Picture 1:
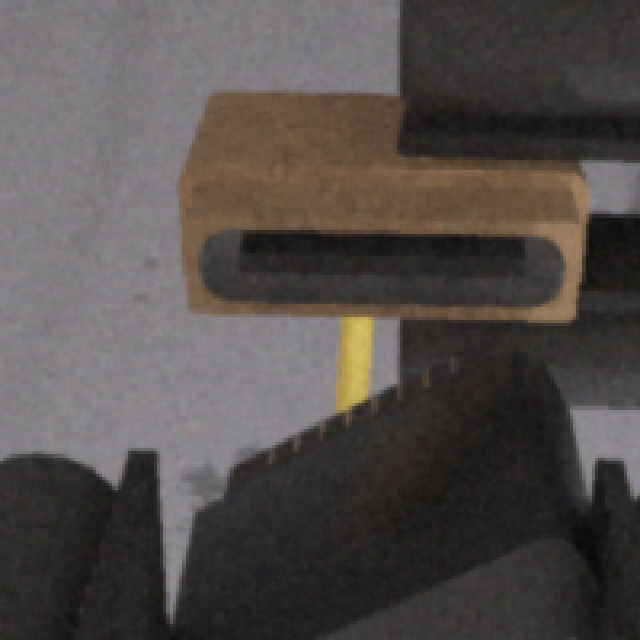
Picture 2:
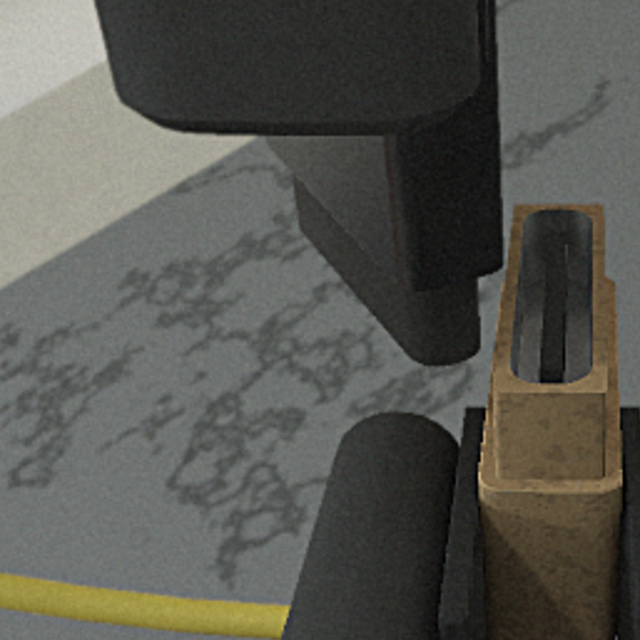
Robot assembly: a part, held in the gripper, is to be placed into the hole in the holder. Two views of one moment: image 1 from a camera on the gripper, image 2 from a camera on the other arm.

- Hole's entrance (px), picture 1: (382, 269)
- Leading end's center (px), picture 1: (378, 426)
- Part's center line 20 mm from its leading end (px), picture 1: (375, 539)
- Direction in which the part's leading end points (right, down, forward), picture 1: [0.01, -0.54, 0.84]
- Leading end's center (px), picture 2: (383, 282)
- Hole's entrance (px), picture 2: (554, 286)
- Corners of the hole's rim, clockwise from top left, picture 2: (525, 209), (592, 209), (592, 384), (507, 383)
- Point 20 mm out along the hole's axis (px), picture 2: (554, 69)
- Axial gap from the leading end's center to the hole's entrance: 0 mm
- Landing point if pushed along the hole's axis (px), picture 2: (383, 284)
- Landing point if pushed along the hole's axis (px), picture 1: (378, 426)

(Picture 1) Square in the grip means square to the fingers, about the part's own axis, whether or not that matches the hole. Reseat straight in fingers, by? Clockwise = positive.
+30°

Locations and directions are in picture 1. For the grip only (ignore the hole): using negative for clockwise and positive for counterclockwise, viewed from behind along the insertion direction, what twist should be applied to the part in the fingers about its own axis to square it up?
-30°

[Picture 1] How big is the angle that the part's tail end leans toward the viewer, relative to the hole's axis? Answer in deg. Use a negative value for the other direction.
0

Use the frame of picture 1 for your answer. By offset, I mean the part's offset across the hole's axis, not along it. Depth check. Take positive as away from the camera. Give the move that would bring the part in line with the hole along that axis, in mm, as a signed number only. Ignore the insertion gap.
-16

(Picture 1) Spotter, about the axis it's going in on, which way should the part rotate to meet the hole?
Clockwise

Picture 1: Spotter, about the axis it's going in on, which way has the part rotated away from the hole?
Counterclockwise
